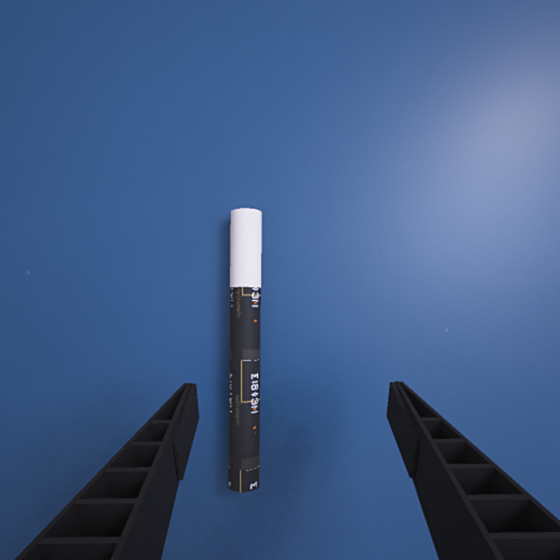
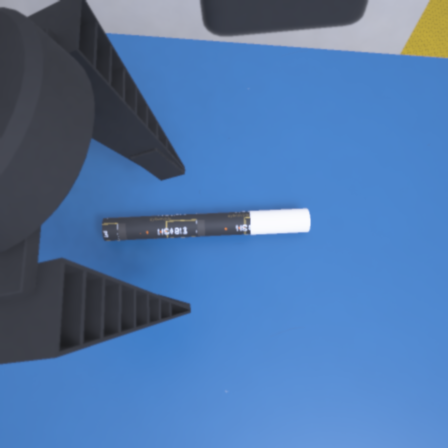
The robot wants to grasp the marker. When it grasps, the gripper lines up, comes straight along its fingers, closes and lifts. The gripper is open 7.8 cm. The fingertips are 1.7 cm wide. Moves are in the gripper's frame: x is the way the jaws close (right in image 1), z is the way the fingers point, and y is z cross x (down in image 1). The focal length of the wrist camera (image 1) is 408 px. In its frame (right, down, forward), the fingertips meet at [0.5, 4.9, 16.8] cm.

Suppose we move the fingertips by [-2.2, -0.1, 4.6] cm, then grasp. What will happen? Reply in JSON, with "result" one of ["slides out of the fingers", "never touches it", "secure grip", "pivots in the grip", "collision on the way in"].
{"result": "secure grip"}

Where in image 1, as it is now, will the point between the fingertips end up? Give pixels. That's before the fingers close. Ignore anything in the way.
[247, 342]

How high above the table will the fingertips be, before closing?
0.9 cm

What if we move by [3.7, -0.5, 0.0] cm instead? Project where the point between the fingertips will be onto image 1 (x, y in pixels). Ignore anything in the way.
[384, 387]

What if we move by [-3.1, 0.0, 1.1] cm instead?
[220, 383]

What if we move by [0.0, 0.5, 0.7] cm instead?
[292, 399]

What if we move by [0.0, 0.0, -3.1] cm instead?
[296, 457]

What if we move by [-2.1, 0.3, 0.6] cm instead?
[243, 397]

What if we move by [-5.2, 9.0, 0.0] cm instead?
[184, 553]
